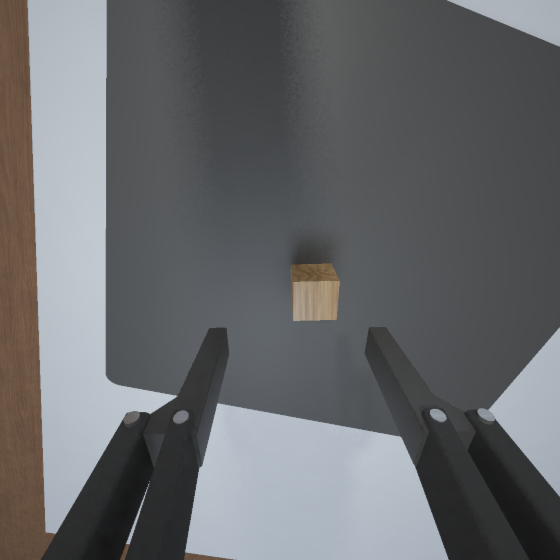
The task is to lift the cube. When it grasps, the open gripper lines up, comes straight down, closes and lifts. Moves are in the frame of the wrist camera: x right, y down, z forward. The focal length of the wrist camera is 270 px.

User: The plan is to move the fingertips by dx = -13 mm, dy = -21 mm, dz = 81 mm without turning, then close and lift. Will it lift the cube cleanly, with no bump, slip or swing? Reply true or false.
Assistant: false

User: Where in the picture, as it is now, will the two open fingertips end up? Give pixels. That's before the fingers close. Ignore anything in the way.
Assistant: [230, 291] and [317, 291]
